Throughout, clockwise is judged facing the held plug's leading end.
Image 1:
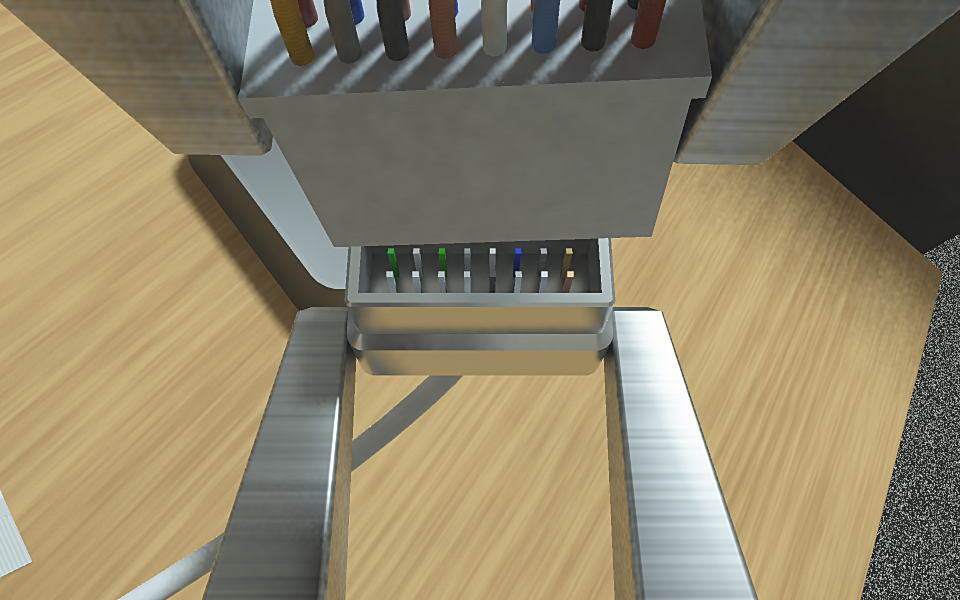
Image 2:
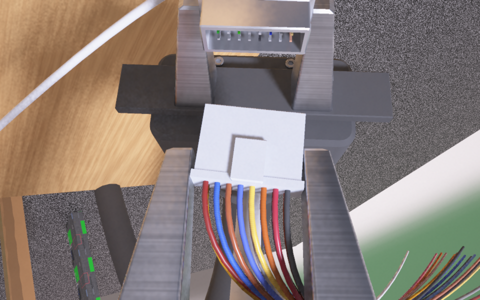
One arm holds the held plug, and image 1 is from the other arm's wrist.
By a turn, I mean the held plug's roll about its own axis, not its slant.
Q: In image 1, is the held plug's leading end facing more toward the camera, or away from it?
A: away
